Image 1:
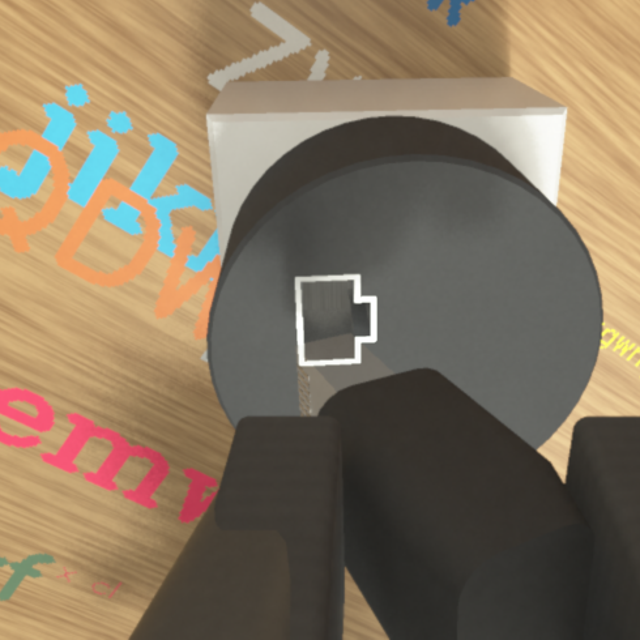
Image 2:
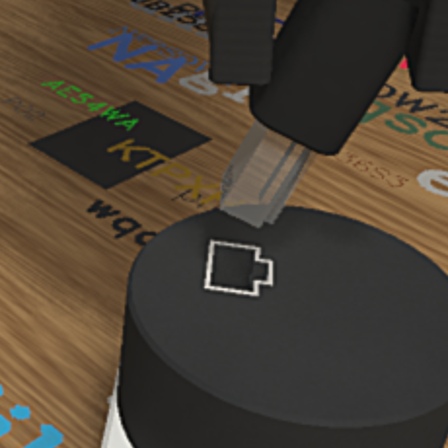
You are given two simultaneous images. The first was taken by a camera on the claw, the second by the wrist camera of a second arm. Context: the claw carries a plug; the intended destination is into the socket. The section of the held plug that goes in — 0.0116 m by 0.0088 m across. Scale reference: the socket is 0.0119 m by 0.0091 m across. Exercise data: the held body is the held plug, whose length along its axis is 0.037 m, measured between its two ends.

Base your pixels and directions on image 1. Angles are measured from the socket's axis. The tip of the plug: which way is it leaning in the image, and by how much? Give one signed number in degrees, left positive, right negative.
21°
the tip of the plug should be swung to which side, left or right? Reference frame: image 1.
right
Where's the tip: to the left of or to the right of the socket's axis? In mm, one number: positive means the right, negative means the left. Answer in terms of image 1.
-0.9
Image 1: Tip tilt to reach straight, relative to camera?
5° toward the camera.
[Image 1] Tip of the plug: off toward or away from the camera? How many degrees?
Away, 5°
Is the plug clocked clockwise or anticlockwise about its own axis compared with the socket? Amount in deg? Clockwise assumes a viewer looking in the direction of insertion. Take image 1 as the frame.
0°
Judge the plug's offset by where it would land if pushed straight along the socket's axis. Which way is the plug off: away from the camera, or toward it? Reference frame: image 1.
away
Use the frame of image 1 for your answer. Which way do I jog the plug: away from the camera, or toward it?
toward
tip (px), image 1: (325, 384)
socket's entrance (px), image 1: (328, 321)
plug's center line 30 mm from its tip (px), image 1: (469, 550)
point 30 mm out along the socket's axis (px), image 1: (340, 477)
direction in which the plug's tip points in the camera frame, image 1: [-0.44, -0.27, 0.86]
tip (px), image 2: (239, 202)
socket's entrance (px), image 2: (233, 267)
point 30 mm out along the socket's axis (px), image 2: (264, 97)
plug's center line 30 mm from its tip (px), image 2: (348, 27)
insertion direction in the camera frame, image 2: [-0.06, 0.79, 0.61]
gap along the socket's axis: 13.0 mm
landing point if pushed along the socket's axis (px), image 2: (227, 270)
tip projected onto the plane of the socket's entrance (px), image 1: (322, 328)
